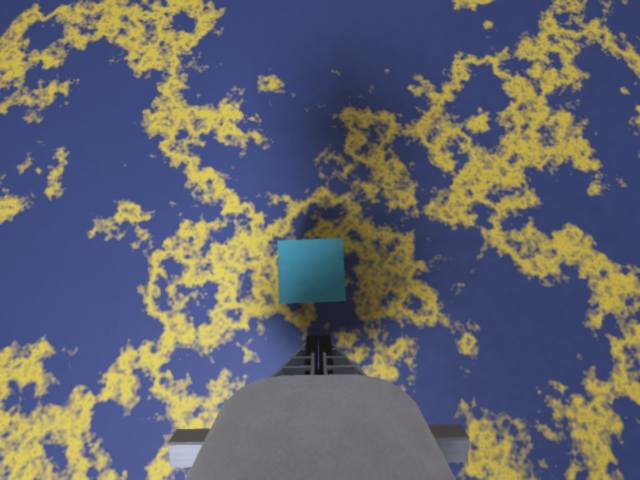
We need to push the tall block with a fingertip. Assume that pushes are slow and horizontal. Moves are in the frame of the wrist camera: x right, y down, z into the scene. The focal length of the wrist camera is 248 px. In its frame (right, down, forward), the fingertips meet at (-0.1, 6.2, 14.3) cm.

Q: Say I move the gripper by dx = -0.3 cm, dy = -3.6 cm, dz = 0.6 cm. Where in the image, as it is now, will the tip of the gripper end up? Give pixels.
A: (313, 283)

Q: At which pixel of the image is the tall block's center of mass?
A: (312, 272)

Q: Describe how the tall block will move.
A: It slides along with almost no turn.
